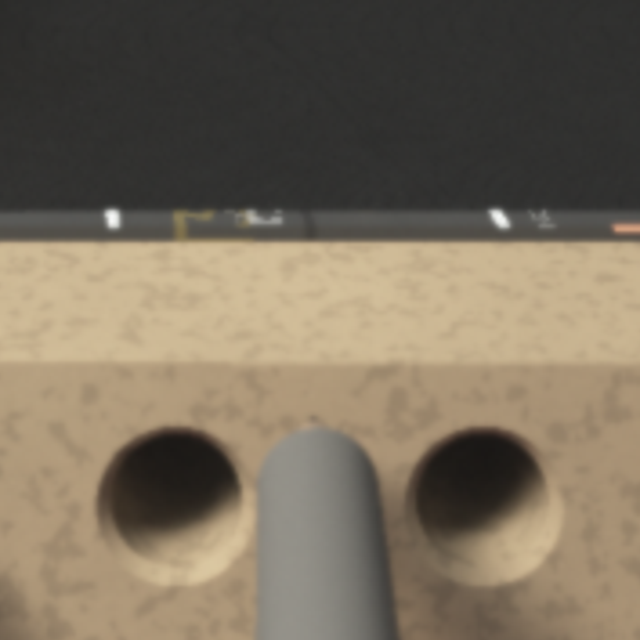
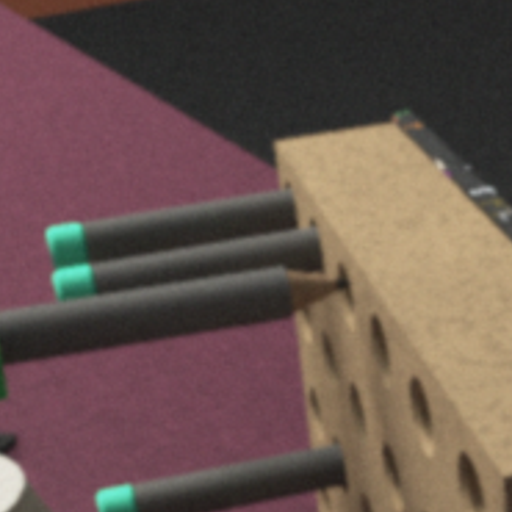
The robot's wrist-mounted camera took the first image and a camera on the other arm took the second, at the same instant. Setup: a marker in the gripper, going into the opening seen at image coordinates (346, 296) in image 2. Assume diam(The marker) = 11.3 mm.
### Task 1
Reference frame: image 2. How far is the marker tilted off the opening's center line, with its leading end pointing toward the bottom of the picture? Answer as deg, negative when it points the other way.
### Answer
1
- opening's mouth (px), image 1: (175, 506)

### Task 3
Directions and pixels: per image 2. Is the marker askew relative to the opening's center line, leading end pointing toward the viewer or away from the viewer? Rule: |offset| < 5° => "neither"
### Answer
neither
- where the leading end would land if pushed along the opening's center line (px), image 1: (313, 415)

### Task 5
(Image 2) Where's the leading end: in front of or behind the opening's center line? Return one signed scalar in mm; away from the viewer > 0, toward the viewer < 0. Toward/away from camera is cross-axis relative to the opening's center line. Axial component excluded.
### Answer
-16

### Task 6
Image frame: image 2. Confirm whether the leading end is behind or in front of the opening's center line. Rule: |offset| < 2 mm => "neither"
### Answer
in front
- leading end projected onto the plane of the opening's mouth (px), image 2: (357, 281)
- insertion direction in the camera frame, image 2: [0.96, -0.18, 0.20]
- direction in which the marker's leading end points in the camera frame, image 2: [0.96, -0.17, 0.20]
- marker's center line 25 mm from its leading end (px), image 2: (237, 300)
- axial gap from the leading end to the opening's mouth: 2 mm
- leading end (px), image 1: (313, 422)
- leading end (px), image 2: (350, 282)
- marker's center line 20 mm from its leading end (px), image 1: (320, 520)

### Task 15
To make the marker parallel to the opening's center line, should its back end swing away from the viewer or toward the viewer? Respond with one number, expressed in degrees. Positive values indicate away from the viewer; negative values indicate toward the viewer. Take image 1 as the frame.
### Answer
1

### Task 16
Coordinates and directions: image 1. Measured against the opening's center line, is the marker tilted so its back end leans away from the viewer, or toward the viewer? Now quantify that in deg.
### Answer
1° toward
